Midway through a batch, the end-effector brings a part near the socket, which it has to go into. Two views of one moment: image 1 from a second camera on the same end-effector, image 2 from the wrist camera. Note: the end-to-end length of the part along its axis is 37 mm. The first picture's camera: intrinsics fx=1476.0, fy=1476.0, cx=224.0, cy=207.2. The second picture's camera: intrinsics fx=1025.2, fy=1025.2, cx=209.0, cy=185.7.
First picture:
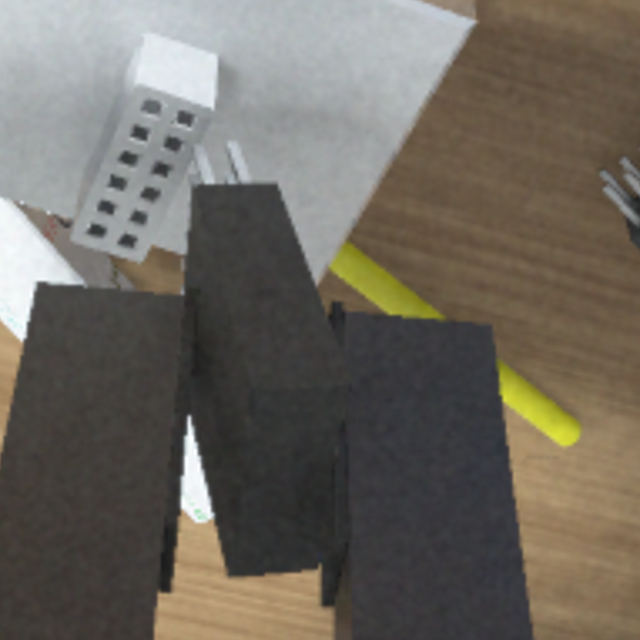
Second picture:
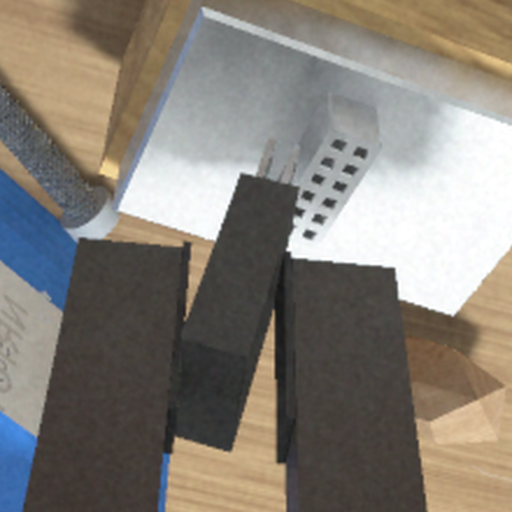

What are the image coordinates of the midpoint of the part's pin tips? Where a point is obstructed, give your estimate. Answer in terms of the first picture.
x=207, y=220
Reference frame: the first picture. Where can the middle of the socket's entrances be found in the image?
x=139, y=177
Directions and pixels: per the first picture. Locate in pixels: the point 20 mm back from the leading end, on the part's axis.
x=246, y=348
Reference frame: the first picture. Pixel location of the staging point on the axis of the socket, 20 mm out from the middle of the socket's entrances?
x=120, y=316
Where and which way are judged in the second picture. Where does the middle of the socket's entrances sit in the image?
x=323, y=192
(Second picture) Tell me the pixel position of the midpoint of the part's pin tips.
x=276, y=187
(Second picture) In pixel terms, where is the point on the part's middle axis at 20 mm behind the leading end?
x=242, y=291
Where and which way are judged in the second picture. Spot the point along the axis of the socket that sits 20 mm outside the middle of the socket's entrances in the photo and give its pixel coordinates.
x=329, y=290
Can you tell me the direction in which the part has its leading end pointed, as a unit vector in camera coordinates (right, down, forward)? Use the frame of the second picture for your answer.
[0.27, -0.68, 0.68]
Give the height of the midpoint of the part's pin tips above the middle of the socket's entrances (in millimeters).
2.8
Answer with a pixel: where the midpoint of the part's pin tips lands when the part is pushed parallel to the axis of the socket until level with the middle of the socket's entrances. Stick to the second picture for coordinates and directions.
x=276, y=175
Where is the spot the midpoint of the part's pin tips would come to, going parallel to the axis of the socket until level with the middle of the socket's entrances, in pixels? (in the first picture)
x=209, y=202
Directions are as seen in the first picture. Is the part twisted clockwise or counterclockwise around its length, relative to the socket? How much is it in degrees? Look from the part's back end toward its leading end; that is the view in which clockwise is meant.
16° counterclockwise
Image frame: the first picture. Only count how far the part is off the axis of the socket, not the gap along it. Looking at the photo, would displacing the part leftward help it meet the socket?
Yes
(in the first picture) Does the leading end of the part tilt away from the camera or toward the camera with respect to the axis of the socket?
away
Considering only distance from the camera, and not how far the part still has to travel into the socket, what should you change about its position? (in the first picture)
Move it closer to the camera
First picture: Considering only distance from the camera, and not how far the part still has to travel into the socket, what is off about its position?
It is too far from the camera
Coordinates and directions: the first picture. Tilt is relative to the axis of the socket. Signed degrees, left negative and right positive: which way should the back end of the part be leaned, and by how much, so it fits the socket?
-13°
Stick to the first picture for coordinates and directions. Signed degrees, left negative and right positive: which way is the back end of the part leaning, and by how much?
+13°
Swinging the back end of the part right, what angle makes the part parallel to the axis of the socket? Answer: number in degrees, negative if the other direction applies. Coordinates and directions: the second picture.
13
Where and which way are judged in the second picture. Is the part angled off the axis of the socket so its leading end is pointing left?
no
